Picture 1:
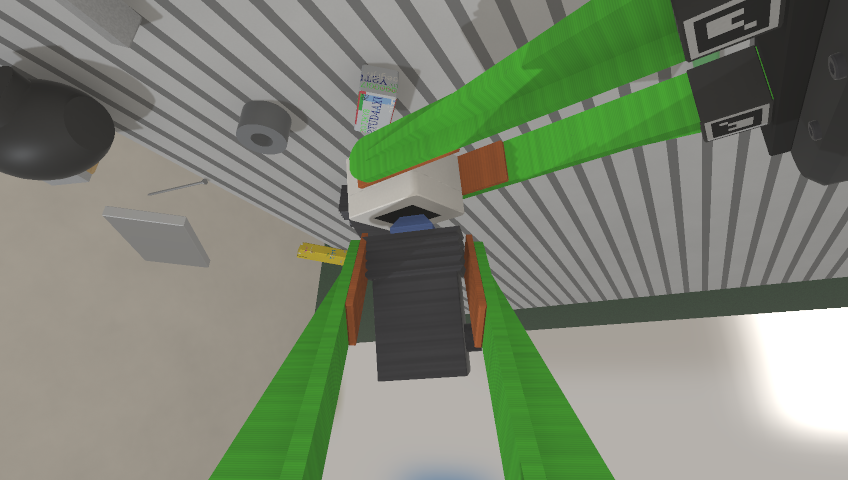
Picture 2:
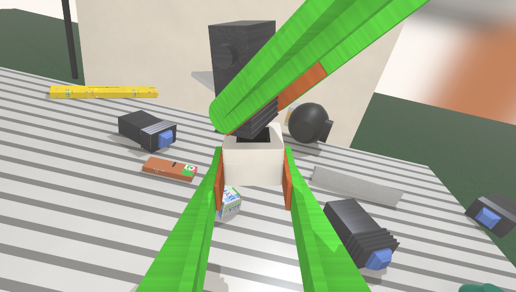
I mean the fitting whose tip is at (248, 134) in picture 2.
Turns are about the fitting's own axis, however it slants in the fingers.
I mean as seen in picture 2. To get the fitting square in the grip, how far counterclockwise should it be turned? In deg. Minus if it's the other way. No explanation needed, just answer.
-10.4
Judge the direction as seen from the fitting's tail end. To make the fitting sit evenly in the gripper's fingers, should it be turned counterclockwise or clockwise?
clockwise
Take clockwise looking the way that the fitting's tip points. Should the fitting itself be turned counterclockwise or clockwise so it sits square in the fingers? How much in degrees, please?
10.4 degrees clockwise
